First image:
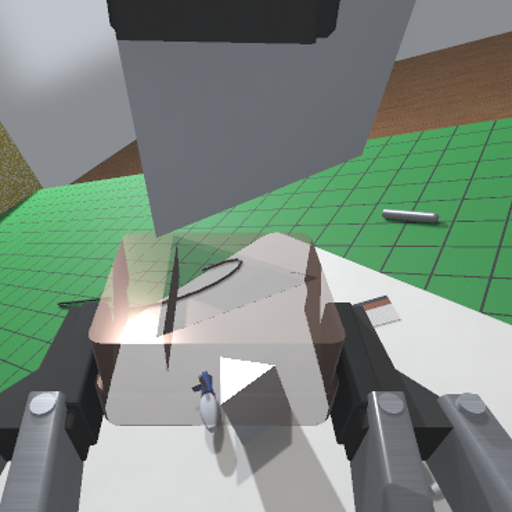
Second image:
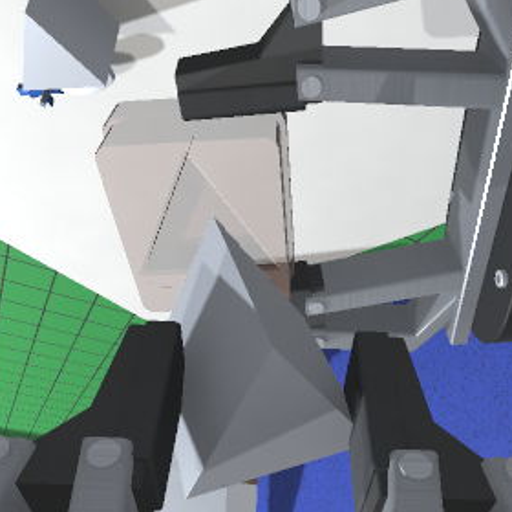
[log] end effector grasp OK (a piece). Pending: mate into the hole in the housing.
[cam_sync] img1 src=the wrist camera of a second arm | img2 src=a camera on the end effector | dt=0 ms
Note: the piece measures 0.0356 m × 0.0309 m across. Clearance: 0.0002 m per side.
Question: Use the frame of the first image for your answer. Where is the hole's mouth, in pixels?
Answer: [217, 277]
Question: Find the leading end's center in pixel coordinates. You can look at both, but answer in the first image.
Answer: [231, 153]
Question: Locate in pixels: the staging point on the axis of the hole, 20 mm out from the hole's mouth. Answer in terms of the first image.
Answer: [217, 190]
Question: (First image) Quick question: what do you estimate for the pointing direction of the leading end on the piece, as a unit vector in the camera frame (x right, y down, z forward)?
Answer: [0.00, 0.49, 0.87]
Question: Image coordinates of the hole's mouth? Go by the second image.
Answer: [202, 236]
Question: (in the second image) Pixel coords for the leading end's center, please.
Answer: [225, 300]
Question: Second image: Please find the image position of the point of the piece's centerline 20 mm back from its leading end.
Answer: [250, 362]
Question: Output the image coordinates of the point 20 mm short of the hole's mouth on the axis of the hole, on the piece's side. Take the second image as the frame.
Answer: [192, 283]
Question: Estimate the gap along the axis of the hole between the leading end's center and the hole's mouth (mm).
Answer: 29.5
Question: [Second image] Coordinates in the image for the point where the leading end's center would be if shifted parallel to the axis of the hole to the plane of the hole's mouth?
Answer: [235, 227]
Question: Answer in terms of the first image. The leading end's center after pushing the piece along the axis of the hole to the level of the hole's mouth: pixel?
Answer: [228, 302]
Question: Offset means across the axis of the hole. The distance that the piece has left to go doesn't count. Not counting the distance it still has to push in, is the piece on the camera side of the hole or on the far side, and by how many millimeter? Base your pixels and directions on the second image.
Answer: On the camera side, 4.9 mm.
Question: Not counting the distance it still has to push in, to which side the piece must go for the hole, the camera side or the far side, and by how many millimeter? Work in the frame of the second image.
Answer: To the far side, 4.9 mm.
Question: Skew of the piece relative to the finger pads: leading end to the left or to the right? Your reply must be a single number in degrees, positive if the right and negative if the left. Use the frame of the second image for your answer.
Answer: -19
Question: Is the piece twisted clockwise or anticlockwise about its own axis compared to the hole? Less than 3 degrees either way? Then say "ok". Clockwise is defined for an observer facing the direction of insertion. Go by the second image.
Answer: ok
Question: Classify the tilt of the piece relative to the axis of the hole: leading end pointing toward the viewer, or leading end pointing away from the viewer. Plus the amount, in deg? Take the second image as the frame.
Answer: 5 degrees away
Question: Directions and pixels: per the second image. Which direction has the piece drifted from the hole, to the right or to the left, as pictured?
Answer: It has drifted to the right.
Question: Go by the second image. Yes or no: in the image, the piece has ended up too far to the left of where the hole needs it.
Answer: No
